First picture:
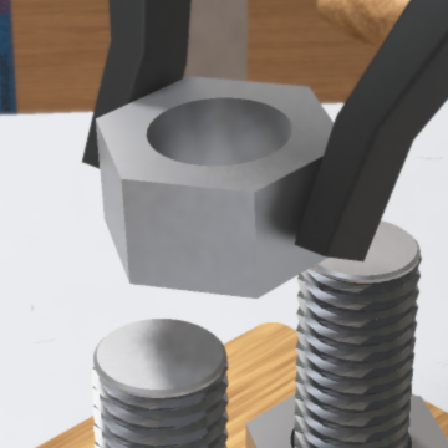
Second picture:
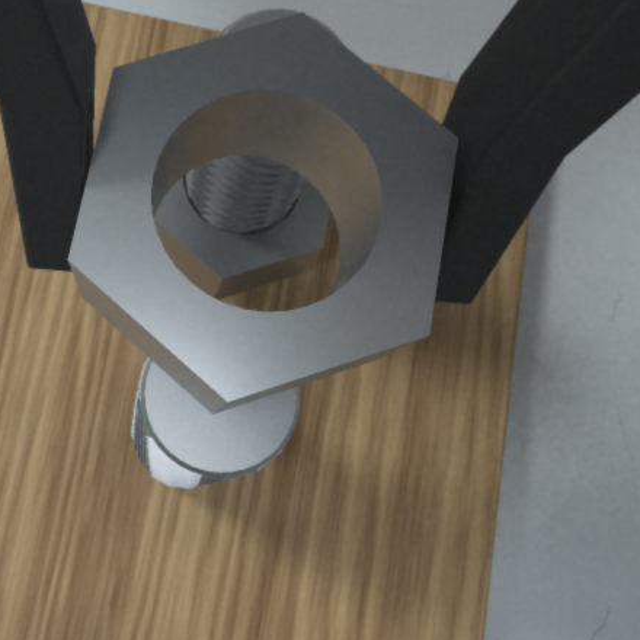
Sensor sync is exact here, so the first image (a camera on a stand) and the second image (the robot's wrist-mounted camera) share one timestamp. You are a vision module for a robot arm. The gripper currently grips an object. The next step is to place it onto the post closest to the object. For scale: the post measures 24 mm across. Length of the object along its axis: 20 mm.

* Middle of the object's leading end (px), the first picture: [224, 233]
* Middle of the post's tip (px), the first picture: [159, 352]
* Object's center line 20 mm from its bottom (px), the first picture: [219, 132]
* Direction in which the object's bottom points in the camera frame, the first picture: [0.03, 0.88, 0.48]
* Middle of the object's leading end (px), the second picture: [245, 246]
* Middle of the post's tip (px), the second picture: [220, 394]
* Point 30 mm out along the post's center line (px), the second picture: [252, 360]
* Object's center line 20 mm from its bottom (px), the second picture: [266, 198]
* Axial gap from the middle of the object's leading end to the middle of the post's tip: 15.9 mm
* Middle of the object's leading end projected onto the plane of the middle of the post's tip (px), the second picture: [230, 277]
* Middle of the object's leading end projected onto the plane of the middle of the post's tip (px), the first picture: [223, 310]
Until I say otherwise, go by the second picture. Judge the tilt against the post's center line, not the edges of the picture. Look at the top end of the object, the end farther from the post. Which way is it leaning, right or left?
Left
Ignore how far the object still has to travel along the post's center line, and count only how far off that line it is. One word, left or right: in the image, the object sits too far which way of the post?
right
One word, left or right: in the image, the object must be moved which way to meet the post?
left
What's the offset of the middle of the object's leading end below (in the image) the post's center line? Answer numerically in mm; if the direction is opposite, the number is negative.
-17.4
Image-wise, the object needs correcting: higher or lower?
Lower
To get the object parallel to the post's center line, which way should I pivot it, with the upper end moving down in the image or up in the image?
Up
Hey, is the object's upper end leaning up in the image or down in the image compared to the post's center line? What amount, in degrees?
Down, 2°
